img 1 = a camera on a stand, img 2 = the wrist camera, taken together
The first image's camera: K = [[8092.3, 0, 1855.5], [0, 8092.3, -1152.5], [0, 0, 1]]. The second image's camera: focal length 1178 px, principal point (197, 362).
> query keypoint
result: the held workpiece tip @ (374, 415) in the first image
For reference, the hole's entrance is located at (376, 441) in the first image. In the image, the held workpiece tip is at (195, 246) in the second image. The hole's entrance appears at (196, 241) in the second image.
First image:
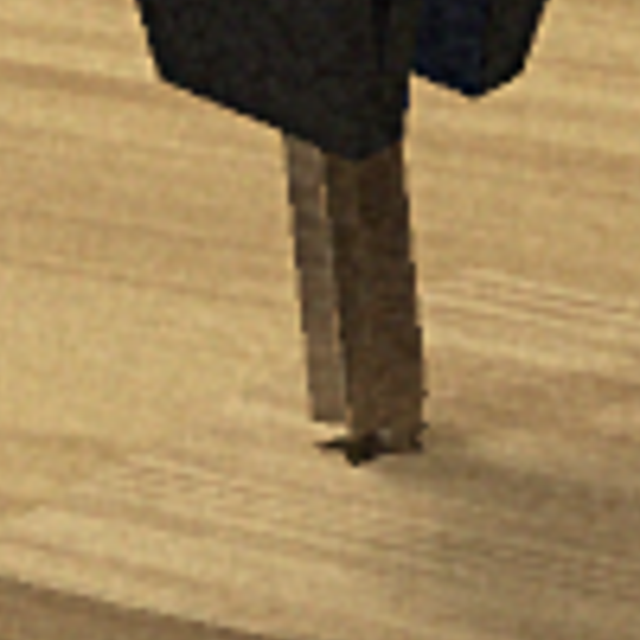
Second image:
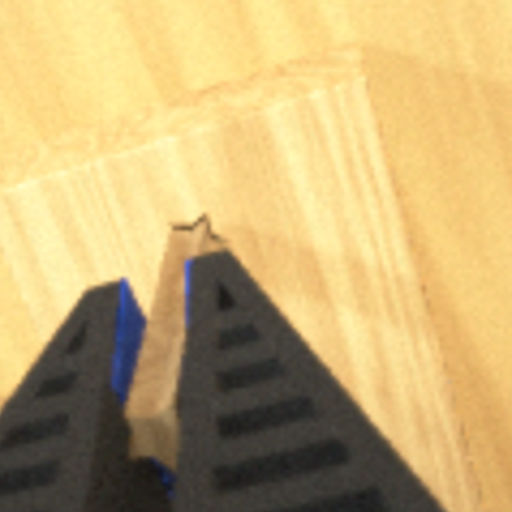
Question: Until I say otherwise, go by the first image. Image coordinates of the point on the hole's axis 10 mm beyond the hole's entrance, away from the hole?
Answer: (362, 300)
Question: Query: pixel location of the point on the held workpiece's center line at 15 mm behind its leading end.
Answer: (353, 204)
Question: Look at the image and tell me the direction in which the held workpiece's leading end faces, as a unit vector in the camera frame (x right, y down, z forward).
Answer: [0.05, 0.98, 0.21]
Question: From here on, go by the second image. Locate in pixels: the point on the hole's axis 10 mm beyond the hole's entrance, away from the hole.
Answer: (191, 270)
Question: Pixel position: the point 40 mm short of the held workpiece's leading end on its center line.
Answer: (169, 393)
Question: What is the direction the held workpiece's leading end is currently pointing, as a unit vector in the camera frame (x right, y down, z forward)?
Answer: [0.07, -0.46, 0.88]
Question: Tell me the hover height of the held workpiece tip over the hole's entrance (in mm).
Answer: 1.8 mm
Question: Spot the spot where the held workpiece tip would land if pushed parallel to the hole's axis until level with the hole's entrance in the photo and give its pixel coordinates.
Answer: (196, 241)
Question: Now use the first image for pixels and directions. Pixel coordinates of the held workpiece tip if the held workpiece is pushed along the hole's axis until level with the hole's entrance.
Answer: (377, 441)
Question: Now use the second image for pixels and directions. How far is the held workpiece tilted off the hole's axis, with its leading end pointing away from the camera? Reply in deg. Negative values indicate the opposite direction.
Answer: 0
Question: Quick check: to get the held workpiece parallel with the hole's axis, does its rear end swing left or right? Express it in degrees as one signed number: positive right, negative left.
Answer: 0
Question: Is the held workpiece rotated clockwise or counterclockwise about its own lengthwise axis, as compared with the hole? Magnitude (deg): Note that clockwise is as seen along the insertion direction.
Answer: 0 degrees
